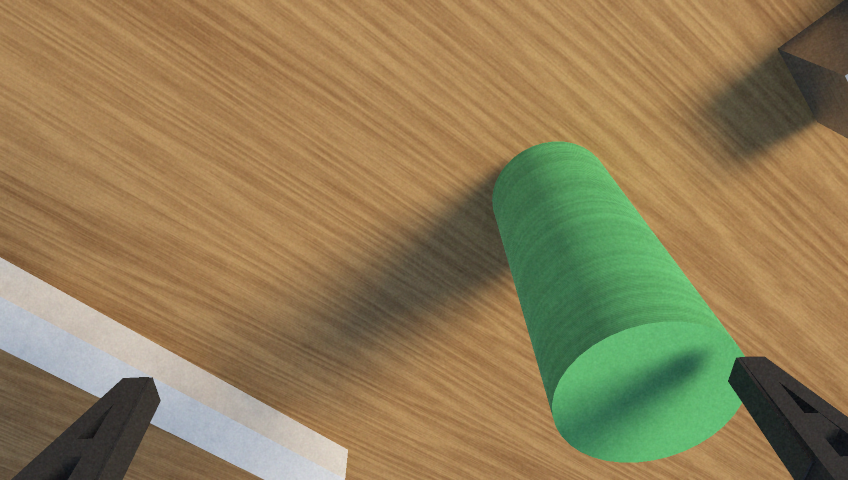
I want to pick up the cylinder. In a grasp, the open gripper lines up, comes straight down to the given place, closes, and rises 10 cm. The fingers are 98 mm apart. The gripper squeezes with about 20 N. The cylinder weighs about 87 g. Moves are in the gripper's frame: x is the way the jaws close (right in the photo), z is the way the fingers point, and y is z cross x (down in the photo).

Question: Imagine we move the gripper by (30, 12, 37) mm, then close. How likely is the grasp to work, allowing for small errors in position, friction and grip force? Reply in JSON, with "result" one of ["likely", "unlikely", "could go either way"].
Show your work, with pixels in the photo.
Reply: Open fingertips: (354, 306) and (765, 293)
Their height above the table: 57 mm
Way in: clear.
The fingers overlap it by 31 mm from their tips.
Width at the pads: 38 mm
Once gripped, the pads press on it head-on.
Weight: about 87 g
Center of mass: (587, 271), 1 mm horizontally from the middle of where it's gripped
The pads can hold that.
Answer: {"result": "likely"}

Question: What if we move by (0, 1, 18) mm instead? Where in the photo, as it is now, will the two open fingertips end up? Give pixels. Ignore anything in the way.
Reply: (191, 326) and (686, 310)

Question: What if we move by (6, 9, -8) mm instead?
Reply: (190, 465) and (776, 443)
